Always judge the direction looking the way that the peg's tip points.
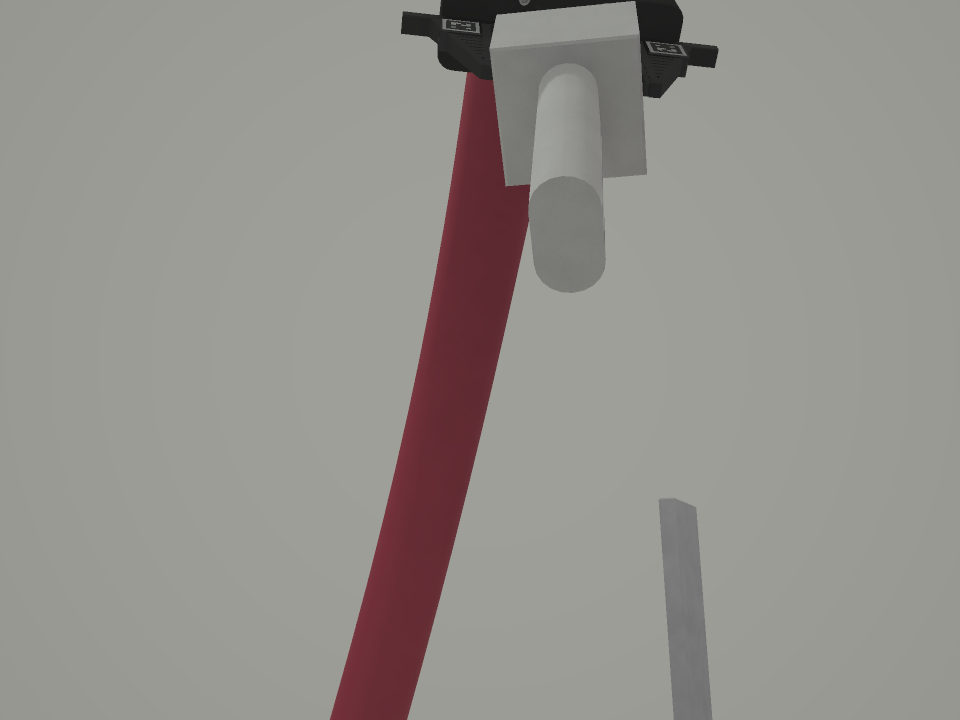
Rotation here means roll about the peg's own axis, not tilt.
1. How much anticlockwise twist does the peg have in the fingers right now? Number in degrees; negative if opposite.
-14
